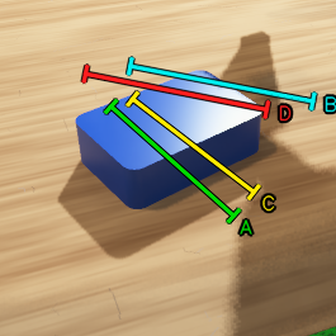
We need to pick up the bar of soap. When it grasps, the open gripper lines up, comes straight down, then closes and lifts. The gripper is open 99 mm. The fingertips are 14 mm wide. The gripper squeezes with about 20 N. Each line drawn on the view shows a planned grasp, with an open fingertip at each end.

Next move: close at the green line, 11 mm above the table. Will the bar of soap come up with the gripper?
Yes.
